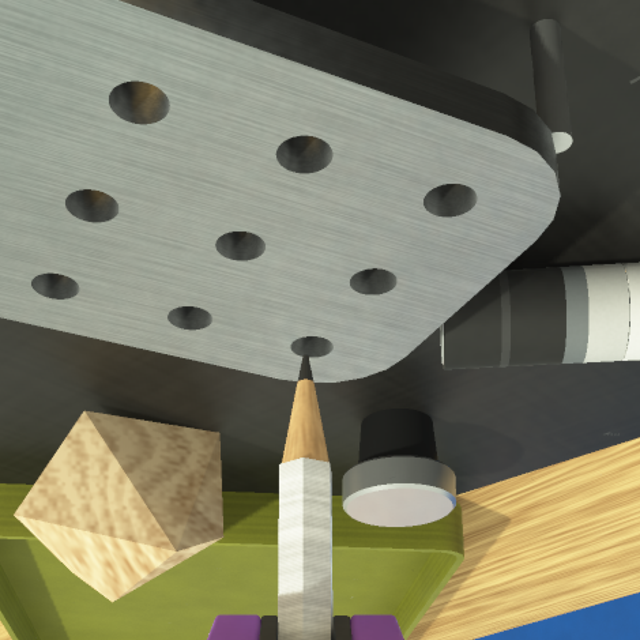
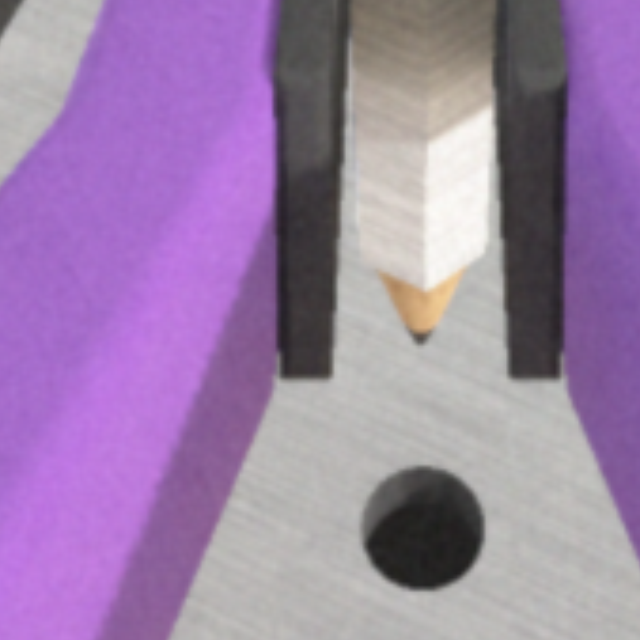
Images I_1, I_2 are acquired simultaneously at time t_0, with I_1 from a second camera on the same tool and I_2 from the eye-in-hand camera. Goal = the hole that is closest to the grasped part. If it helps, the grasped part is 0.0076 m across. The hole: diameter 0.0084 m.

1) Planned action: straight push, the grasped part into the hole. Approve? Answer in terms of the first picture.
Yes. It's lined up and straight, so push it straight in.
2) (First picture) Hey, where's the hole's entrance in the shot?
[304, 155]
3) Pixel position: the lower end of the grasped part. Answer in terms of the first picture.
[305, 355]
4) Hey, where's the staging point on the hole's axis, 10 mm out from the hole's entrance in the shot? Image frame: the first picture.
[304, 211]
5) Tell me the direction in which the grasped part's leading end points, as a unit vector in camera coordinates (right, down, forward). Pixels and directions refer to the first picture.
[0.00, -0.94, 0.35]
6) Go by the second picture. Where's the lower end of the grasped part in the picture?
[420, 339]
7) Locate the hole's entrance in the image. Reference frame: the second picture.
[422, 528]
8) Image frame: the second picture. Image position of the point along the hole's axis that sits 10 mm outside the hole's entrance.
[423, 479]
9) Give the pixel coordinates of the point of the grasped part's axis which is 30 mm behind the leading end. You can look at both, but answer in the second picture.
[420, 118]
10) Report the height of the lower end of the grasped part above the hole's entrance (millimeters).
33 mm
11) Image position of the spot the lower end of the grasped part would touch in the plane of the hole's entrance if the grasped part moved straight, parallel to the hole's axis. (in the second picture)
[420, 522]
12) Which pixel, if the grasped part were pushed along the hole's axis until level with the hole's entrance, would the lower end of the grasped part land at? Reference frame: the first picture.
[305, 156]
